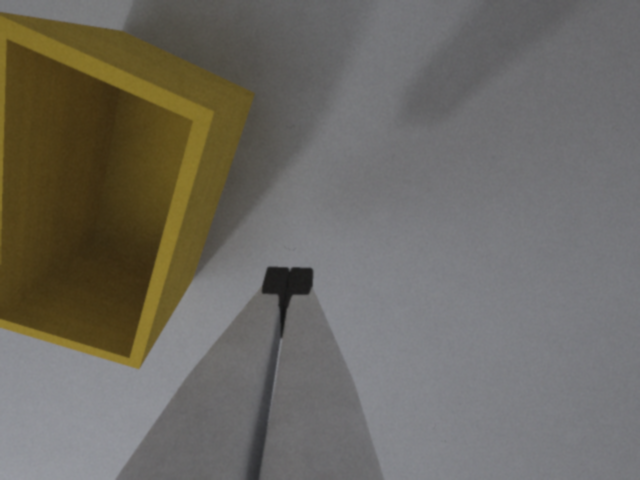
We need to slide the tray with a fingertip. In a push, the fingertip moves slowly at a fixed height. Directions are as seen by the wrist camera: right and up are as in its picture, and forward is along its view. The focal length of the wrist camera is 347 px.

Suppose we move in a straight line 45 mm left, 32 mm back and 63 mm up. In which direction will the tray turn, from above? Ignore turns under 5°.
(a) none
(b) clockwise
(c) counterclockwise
c

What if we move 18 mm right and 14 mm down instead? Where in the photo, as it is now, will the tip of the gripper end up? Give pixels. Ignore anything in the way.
(342, 322)

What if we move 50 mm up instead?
(290, 138)

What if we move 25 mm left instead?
(218, 281)

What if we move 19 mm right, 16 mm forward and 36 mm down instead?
(342, 367)
